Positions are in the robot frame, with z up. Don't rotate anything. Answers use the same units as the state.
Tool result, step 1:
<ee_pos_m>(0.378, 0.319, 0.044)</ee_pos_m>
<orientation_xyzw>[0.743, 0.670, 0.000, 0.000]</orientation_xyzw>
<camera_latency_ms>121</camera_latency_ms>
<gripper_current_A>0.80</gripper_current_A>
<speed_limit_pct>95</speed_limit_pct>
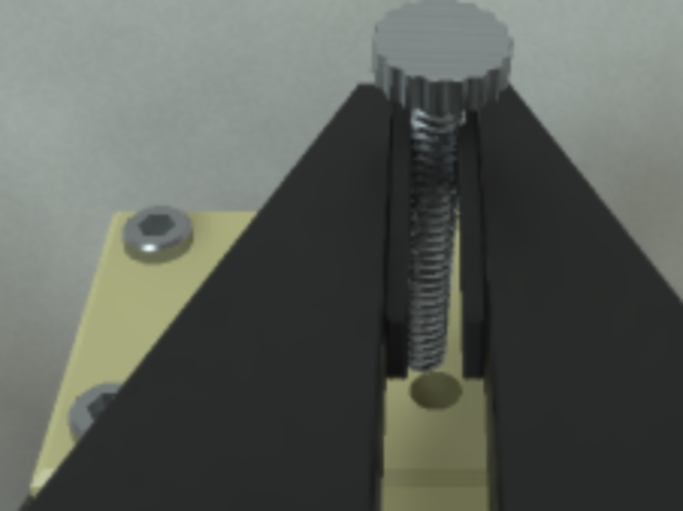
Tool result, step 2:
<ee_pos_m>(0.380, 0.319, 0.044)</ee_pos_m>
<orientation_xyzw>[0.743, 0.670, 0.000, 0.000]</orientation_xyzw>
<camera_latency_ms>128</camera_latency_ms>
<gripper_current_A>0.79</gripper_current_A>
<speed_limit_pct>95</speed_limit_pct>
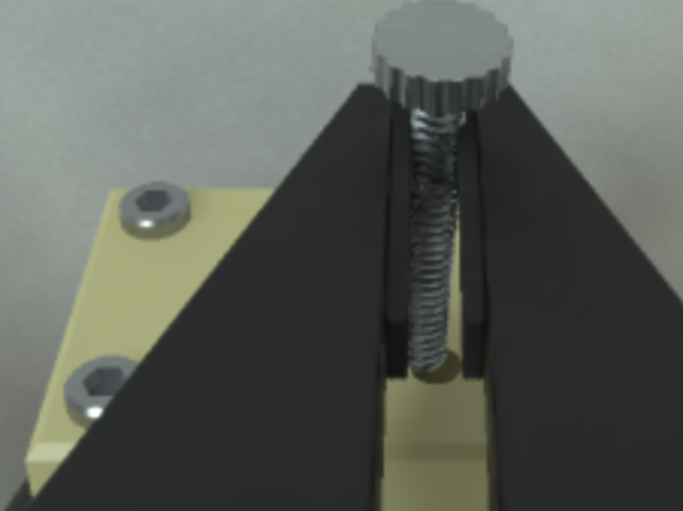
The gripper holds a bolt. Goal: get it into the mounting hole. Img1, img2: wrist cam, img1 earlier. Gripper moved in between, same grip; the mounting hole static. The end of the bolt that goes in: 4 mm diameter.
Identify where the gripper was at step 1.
(0.378, 0.319, 0.044)
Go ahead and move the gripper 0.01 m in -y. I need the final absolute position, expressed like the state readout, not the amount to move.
(0.380, 0.309, 0.044)
